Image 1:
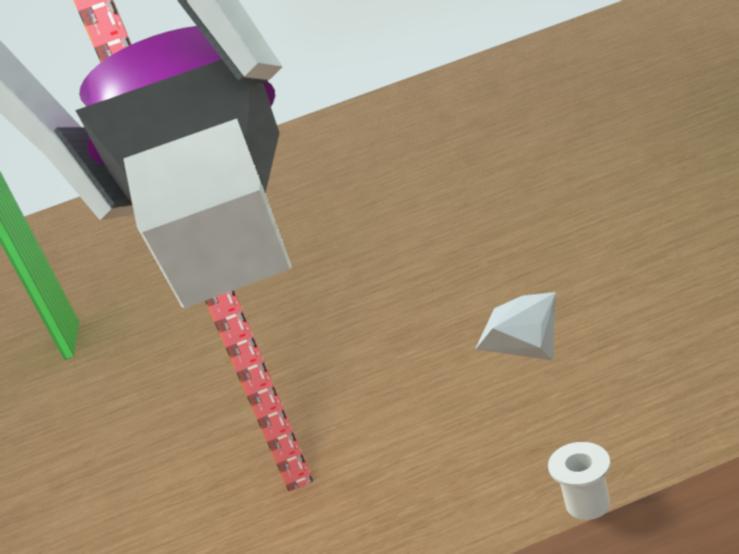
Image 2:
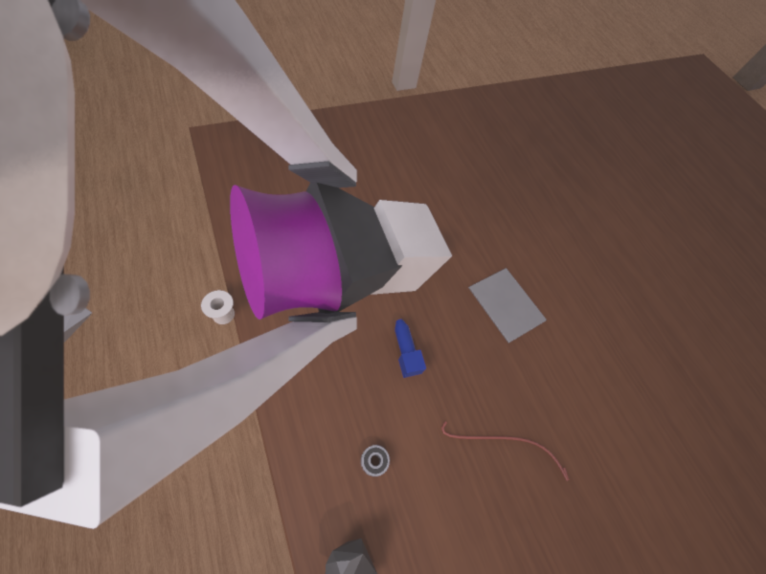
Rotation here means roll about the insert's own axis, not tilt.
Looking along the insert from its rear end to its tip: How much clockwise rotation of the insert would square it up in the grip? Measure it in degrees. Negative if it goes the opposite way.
31
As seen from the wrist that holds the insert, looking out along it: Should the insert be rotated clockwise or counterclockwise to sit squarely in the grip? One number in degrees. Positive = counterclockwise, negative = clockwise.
-31
